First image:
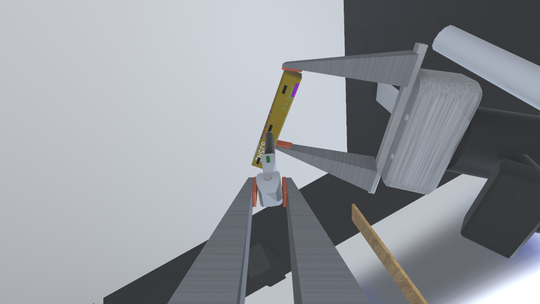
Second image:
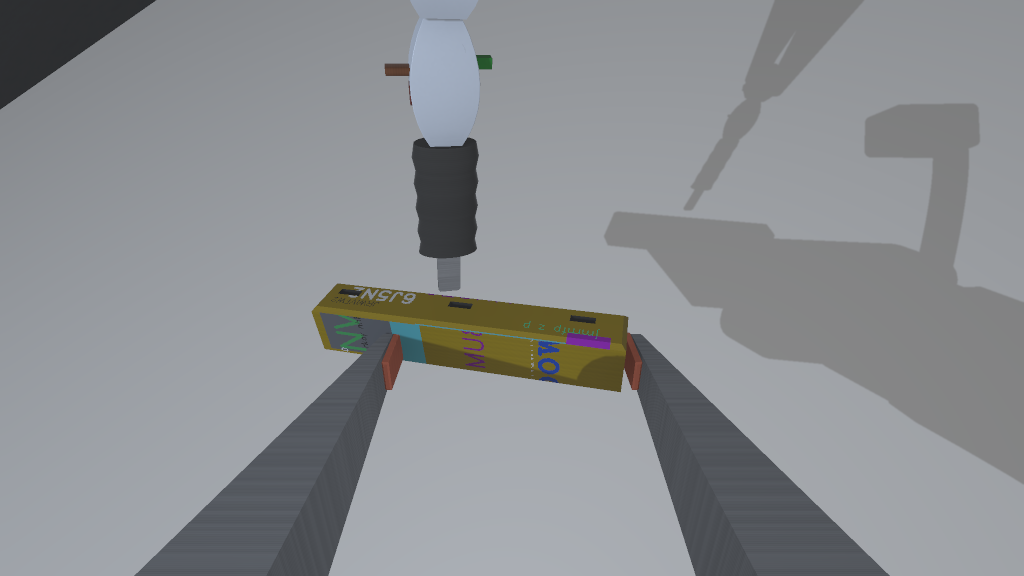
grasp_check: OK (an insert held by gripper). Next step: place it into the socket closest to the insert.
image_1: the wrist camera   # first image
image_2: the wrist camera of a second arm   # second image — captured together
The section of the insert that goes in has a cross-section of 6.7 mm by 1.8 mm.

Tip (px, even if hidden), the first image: (269, 134)
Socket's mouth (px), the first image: (270, 128)
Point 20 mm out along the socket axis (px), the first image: (267, 138)
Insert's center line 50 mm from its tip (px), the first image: (269, 159)
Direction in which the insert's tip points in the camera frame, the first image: [0.00, -0.43, 0.90]
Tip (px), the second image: (449, 289)
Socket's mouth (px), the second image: (460, 305)
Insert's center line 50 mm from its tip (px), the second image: (445, 132)
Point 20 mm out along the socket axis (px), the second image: (453, 250)
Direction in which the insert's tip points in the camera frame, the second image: [-0.06, 0.75, 0.65]
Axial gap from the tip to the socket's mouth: 6.6 mm
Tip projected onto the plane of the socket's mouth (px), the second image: (451, 306)
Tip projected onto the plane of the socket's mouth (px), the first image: (270, 131)
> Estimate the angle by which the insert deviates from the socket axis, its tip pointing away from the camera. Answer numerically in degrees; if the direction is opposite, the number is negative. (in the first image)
7
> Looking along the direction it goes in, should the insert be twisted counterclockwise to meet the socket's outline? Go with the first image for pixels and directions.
No.
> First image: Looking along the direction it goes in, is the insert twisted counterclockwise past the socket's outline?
Yes.
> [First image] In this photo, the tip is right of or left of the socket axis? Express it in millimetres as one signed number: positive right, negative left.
0.9
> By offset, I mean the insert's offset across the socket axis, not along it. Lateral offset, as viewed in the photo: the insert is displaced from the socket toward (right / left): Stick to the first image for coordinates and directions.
Right
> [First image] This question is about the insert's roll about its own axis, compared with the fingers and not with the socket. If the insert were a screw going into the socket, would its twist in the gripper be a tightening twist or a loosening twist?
It would be a loosening twist of 7 degrees.
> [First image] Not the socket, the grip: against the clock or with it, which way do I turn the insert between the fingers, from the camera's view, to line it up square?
with
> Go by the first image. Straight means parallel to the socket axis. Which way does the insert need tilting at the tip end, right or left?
Right
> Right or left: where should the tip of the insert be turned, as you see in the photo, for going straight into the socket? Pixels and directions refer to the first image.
right
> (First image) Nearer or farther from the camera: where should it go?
nearer
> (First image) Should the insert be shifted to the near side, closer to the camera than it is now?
Yes
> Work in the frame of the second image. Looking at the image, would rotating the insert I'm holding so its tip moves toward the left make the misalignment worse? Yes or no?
Yes
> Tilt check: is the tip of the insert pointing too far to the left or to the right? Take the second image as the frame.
left
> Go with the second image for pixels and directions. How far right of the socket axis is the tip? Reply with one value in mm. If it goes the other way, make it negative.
-2.7
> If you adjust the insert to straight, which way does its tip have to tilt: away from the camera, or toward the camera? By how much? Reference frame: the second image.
Toward the camera, 7 degrees
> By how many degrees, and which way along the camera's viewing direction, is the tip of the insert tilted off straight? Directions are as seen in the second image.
7° away from the camera
